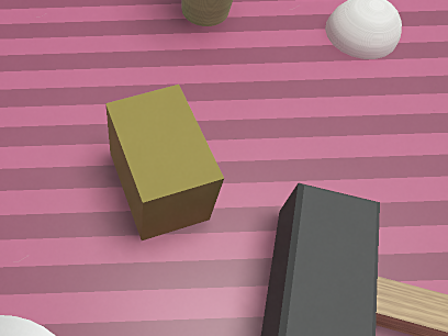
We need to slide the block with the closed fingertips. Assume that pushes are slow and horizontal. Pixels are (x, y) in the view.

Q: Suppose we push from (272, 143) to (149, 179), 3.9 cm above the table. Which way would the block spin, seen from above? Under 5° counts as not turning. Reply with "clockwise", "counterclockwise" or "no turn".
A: clockwise
